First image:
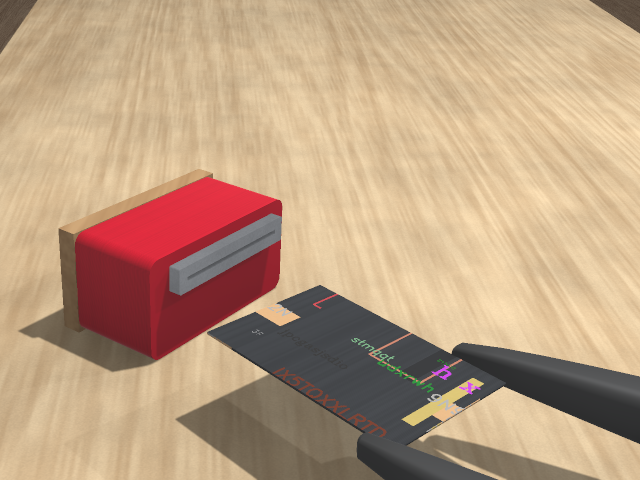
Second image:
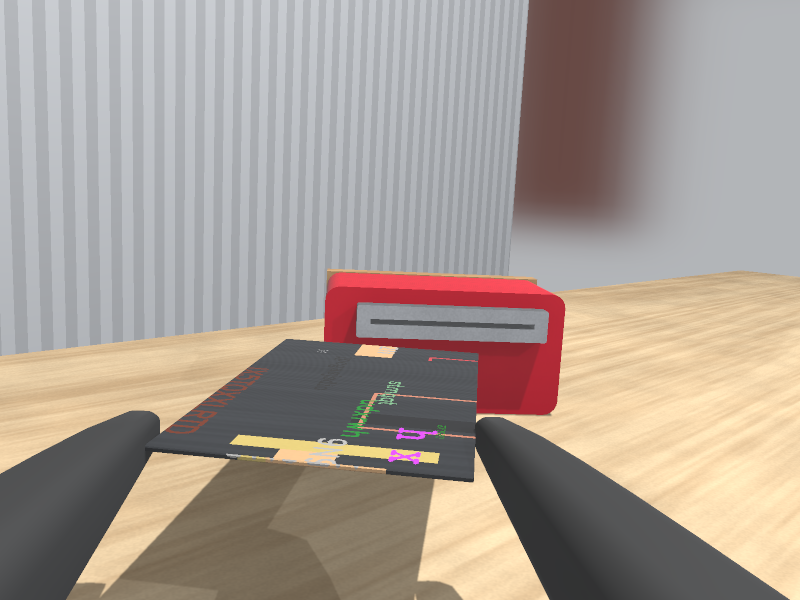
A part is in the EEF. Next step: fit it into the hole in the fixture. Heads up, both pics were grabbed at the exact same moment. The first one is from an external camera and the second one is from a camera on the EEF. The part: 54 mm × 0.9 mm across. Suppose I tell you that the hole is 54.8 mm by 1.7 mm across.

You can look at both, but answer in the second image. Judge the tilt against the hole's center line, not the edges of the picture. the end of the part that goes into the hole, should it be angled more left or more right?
left
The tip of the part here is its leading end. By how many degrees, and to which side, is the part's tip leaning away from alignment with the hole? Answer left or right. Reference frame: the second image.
11 degrees, right
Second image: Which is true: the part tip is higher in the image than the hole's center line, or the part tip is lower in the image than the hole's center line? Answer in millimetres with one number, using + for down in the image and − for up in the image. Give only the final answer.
-0.8
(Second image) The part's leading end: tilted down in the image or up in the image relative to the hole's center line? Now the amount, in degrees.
0°
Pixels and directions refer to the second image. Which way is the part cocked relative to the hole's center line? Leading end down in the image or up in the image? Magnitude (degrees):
0°
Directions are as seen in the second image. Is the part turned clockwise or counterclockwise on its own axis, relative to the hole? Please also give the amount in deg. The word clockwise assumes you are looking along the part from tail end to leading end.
0°
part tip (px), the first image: [265, 308]
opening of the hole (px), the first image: [233, 253]
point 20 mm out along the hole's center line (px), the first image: [274, 268]
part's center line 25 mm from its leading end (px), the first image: [314, 336]
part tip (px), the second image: [381, 347]
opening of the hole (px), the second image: [453, 324]
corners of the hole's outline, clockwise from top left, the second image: [372, 319], [532, 324], [532, 329], [372, 324]
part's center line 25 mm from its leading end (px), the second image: [366, 369]
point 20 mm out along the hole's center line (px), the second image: [463, 337]
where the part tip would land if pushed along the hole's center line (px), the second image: [375, 323]
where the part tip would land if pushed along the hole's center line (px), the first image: [190, 278]
